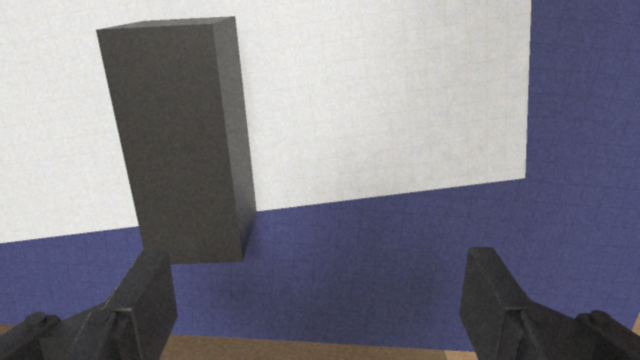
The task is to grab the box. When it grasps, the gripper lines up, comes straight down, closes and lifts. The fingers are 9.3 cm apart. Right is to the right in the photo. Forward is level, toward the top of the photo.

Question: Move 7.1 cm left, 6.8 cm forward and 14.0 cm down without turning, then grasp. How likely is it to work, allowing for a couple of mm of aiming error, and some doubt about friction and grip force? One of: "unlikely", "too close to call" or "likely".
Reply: likely

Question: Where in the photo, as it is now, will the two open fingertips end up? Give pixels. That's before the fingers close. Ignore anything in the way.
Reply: (101, 27) and (272, 26)
